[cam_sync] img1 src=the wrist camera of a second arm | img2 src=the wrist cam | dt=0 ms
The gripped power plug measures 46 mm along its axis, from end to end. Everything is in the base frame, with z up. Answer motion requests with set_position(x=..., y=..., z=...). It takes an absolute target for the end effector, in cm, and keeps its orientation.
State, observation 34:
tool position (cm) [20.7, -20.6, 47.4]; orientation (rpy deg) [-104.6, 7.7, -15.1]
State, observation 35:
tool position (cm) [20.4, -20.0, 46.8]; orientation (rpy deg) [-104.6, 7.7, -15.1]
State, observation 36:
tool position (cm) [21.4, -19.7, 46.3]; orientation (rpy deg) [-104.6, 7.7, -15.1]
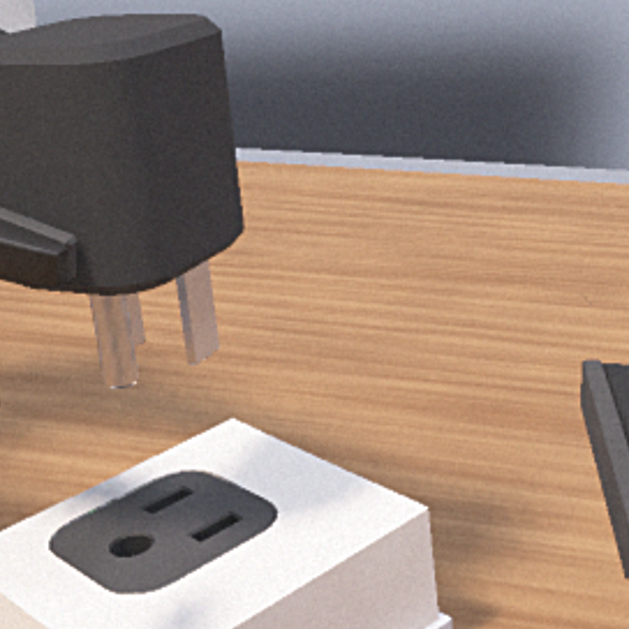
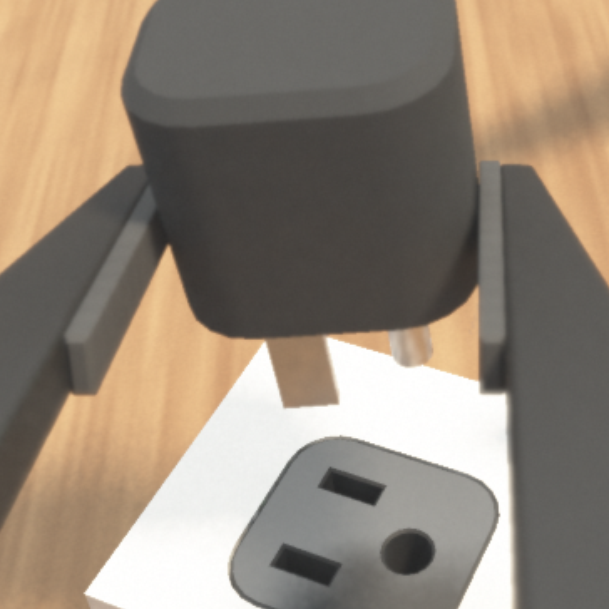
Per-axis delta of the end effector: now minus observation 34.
[0.7, 0.9, -1.1]
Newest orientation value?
[-104.6, 7.7, -15.1]
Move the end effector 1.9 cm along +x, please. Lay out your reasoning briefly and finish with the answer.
Now at [21.4, -19.7, 46.3]
Move by [1.9, 0.0, 0.0]
x: 21.4 + 1.9 = 23.3
y: -19.7 + 0.0 = -19.7
z: 46.3 + 0.0 = 46.3
Answer: set_position(x=23.3, y=-19.7, z=46.3)
